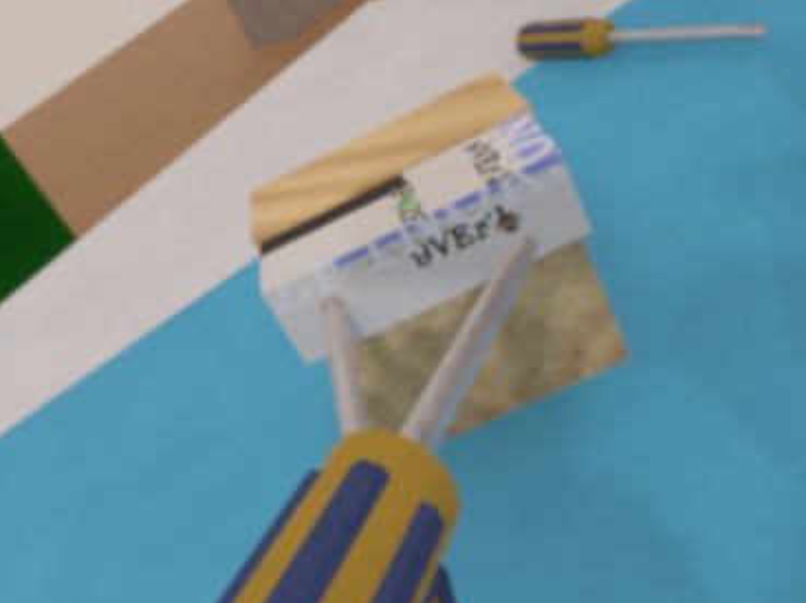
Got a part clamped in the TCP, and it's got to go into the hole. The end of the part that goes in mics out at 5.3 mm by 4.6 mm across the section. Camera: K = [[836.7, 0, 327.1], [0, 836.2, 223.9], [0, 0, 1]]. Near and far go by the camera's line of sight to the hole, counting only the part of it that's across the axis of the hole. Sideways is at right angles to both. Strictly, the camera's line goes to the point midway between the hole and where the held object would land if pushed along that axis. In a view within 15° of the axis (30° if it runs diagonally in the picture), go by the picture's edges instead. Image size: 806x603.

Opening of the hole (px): [508, 223]
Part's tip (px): [525, 245]
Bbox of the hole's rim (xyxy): [496, 211, 520, 234]
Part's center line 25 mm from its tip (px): [494, 302]
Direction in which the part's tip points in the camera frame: [0.41, -0.37, 0.83]
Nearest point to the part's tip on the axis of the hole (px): [530, 258]
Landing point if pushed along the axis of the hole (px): [503, 211]
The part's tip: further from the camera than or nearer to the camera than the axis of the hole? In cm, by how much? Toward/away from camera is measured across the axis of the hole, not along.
0.31 cm nearer
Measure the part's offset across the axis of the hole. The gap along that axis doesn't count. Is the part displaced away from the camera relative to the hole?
No
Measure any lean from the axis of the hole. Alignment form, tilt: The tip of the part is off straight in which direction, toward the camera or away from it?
The tip is off straight by 20° away from the camera.
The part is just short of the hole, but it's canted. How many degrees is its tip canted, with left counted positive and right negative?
-23°
